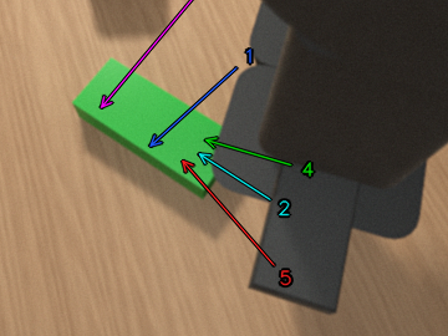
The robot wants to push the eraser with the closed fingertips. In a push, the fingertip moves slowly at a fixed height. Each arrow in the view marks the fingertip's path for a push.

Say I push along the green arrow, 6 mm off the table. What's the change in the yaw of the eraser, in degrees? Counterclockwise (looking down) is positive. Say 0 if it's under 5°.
0
